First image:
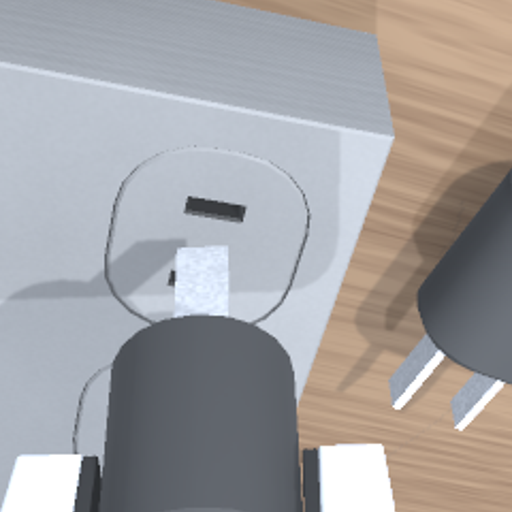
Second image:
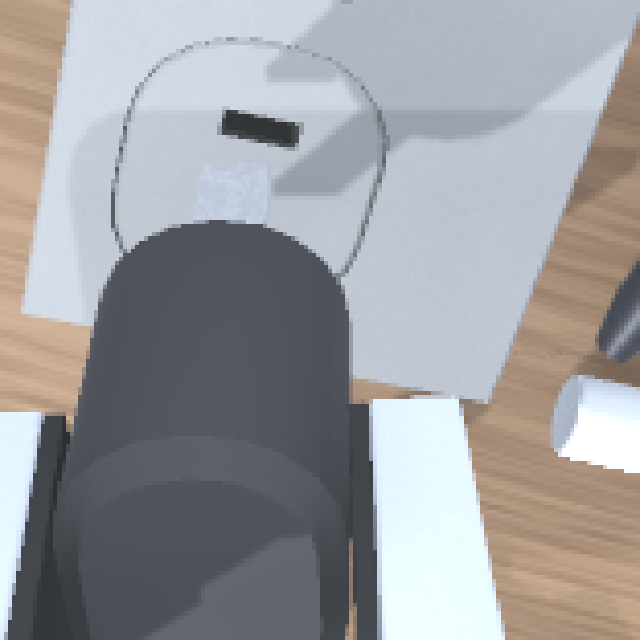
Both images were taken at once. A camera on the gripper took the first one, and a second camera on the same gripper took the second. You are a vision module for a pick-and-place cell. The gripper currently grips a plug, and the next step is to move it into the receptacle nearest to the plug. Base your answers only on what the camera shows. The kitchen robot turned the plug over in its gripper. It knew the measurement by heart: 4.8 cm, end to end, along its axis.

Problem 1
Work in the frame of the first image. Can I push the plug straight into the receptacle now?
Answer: No. Roll the plug 15° clockwise, as seen from its tail end. Then guide it straight in.
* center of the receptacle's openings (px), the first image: (206, 247)
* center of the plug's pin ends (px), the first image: (206, 287)
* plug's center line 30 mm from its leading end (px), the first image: (205, 468)
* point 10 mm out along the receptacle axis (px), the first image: (205, 297)
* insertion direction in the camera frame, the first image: [-0.07, -0.71, 0.70]
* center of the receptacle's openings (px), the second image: (247, 182)
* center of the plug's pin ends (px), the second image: (240, 225)
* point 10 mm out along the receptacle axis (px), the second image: (241, 239)
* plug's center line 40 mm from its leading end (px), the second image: (210, 520)
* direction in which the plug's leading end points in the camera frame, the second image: [-0.02, -0.59, 0.81]
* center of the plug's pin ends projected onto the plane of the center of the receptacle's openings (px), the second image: (245, 181)
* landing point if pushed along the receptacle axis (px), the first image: (207, 248)
